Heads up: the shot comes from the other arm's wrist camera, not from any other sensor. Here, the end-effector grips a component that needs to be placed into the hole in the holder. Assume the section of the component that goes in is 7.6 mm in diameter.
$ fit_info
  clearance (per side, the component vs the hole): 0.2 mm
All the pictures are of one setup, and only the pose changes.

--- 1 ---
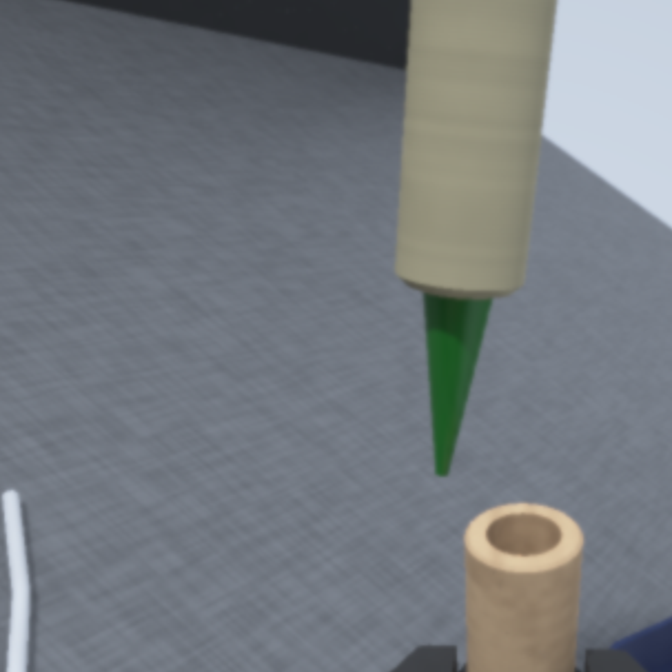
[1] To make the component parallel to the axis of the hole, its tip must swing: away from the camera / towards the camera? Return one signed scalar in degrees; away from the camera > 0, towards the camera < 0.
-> 10

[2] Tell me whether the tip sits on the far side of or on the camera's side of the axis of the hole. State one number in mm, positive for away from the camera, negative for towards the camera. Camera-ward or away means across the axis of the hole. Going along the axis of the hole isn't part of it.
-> 8.1

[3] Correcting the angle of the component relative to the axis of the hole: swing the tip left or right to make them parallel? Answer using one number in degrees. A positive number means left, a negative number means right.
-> -6

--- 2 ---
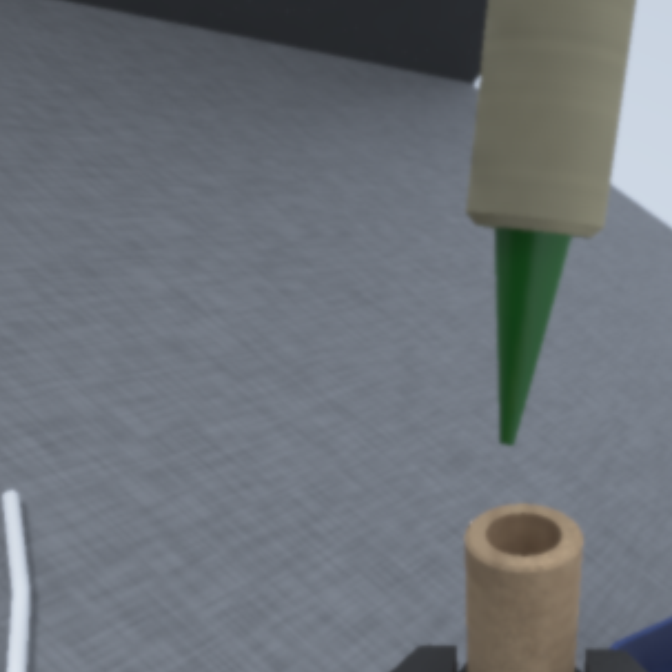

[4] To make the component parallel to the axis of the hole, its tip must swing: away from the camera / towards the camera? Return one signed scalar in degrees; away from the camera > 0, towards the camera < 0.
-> 20

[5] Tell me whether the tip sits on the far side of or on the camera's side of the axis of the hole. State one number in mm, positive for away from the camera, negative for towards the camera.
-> 1.6

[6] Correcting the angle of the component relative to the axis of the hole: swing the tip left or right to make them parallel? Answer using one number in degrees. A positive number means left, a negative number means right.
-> -6

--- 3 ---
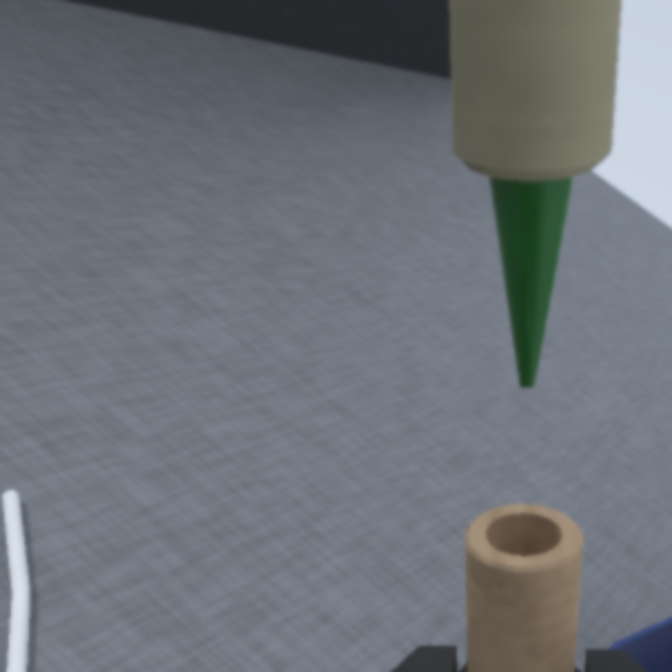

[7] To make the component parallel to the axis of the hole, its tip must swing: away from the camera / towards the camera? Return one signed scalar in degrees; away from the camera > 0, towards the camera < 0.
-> 0

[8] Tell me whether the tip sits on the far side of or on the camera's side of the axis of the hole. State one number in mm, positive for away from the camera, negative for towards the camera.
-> 0.0

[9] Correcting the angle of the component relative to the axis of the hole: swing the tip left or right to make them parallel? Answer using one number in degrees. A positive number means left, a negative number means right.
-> 0

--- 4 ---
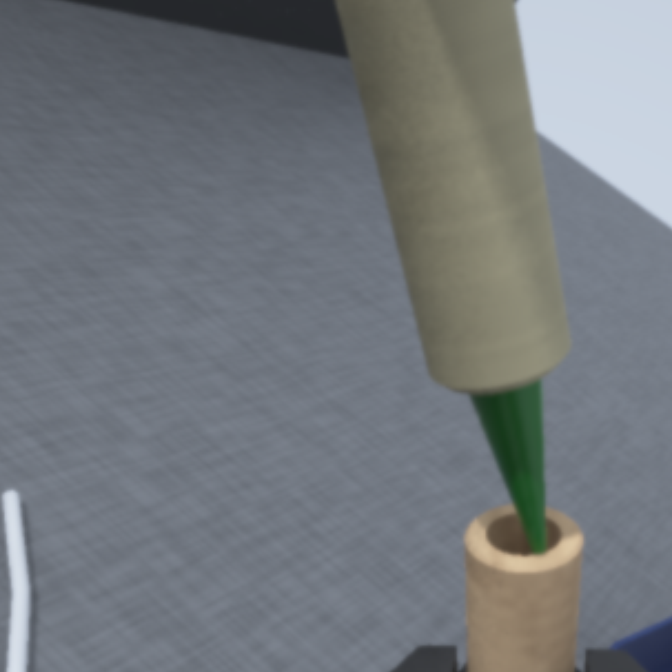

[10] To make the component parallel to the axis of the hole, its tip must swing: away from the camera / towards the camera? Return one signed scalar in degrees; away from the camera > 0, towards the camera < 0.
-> 2

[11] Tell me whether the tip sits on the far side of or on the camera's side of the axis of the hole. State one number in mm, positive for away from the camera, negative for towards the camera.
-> -3.4

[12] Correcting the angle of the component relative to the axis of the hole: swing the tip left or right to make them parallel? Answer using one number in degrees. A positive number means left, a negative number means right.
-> 11
